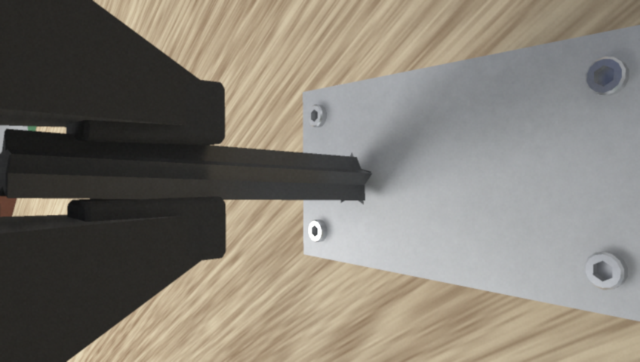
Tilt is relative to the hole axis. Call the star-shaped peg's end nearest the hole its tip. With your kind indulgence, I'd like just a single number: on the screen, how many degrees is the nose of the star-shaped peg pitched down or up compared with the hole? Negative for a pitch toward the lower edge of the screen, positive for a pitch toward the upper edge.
-3°
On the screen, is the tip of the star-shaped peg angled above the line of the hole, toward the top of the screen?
No
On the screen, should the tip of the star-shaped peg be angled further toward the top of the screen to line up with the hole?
Yes
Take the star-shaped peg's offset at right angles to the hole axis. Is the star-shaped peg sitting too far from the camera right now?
No
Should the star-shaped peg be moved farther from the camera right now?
Yes
